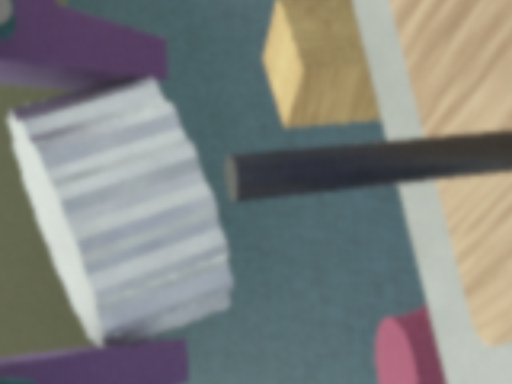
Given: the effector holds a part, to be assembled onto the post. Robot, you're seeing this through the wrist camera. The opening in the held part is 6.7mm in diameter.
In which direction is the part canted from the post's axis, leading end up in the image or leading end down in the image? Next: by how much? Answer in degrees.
Up, 13°
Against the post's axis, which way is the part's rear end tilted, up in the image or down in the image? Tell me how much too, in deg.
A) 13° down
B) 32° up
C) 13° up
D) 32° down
A
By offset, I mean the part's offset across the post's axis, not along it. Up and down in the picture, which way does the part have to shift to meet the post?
Up
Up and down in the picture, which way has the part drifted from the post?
Down
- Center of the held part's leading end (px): [181, 192]
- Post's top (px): [231, 178]
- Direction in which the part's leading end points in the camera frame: [0.83, -0.33, 0.45]
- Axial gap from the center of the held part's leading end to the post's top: 7 mm
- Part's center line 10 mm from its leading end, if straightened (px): [98, 200]
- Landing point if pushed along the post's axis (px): [236, 186]
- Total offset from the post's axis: 3 mm
